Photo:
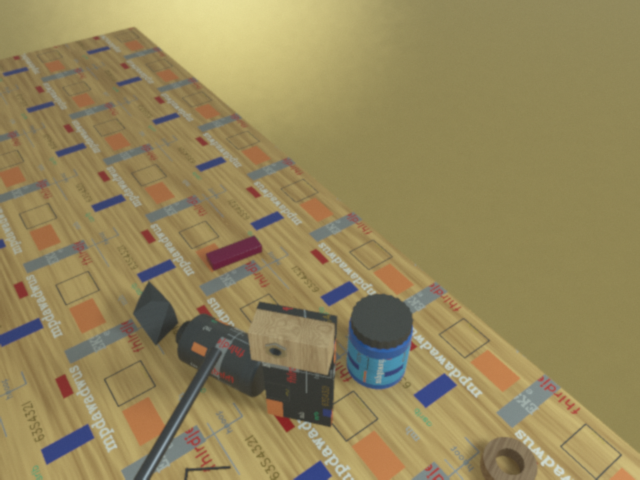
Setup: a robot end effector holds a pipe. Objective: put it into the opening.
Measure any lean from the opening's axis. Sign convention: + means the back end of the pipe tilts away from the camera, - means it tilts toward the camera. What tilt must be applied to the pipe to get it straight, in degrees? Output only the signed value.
-6
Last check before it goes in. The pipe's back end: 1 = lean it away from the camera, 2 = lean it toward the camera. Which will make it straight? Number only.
2
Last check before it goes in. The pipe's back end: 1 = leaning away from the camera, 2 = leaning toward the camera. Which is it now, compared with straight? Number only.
1
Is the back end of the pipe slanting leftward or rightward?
It slants leftward.
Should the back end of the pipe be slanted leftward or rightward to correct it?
It should be slanted rightward.
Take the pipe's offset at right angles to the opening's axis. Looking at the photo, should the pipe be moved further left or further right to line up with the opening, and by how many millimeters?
Further right, 41.8 mm
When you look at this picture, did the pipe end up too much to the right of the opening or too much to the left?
left
